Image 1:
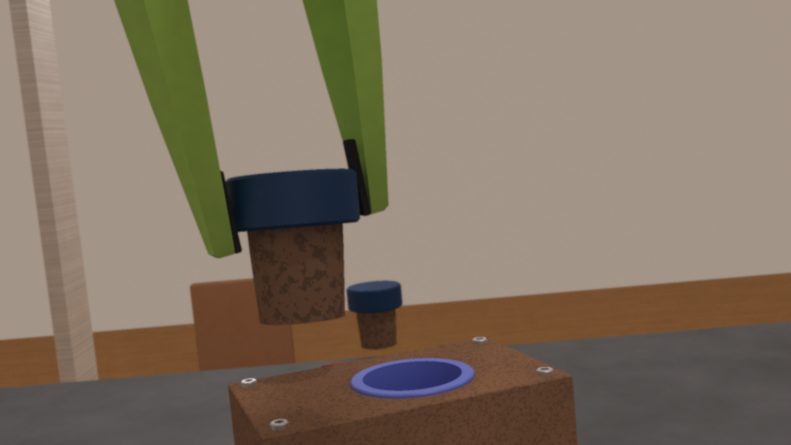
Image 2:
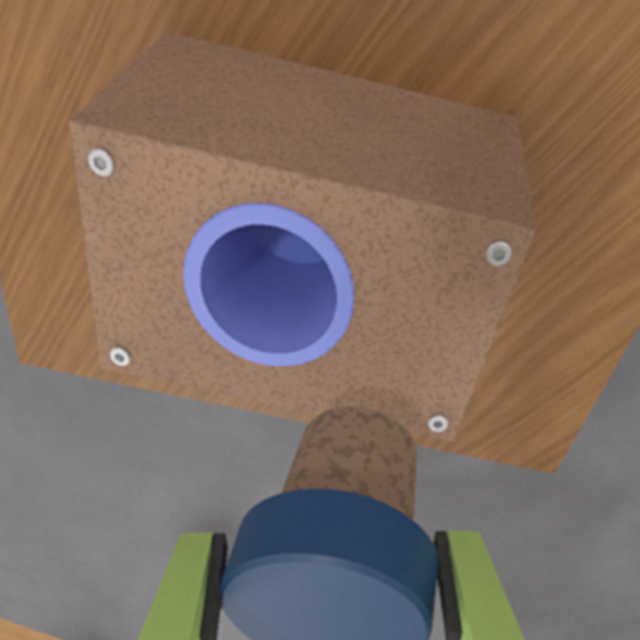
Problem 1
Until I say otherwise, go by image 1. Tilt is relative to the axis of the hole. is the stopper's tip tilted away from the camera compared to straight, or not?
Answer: no

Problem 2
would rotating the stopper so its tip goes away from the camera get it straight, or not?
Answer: yes

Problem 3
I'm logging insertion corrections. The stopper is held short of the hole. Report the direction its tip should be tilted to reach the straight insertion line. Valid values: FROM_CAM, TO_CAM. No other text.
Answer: FROM_CAM

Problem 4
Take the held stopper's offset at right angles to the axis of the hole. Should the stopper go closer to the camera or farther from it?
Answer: Closer

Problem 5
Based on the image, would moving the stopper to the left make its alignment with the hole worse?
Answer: Yes
